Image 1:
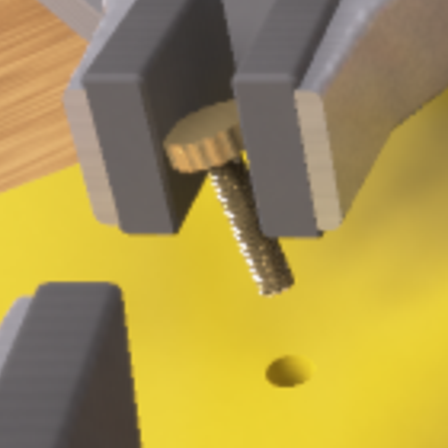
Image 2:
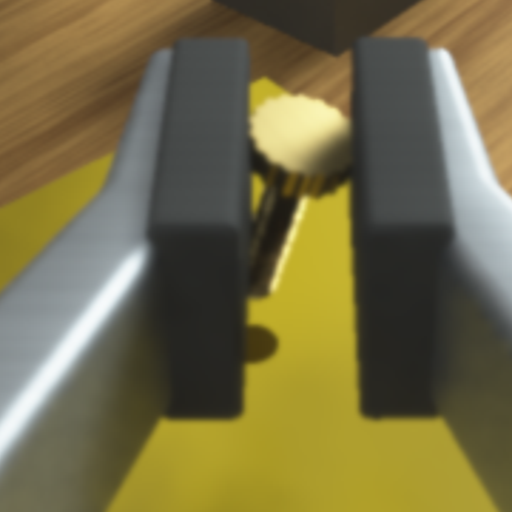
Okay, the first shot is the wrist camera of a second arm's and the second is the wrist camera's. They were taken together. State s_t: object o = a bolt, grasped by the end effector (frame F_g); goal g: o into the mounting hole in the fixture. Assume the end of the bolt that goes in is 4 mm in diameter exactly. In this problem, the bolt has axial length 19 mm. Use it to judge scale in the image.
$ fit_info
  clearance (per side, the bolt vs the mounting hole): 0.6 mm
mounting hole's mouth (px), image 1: (290, 370)
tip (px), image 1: (278, 287)
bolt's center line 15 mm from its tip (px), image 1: (224, 161)
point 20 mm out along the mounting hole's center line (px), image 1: (259, 217)
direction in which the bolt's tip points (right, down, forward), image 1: [0.31, 0.87, 0.39]
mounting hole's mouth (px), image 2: (251, 343)
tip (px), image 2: (252, 284)
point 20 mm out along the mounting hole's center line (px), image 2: (247, 180)
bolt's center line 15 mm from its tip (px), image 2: (292, 171)
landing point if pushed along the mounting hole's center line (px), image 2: (254, 360)
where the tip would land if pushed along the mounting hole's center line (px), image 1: (292, 357)
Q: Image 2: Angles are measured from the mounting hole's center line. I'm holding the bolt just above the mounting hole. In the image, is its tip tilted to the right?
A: No
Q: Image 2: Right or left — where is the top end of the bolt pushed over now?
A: It is pushed over to the right.
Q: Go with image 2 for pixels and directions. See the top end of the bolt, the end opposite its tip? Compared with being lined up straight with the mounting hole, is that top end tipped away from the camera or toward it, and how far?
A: Toward the camera, 7 degrees.
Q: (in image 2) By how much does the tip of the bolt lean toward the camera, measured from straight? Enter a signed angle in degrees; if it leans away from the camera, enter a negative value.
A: -7°
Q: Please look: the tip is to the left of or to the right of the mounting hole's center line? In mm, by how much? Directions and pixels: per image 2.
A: right, 0.2 mm
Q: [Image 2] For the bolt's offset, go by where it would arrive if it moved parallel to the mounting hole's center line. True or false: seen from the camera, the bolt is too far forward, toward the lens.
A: True
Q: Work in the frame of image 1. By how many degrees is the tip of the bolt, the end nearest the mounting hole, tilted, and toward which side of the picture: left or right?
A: 11° to the right
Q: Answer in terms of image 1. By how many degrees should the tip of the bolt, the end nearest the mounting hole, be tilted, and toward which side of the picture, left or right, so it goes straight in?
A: 11° to the left
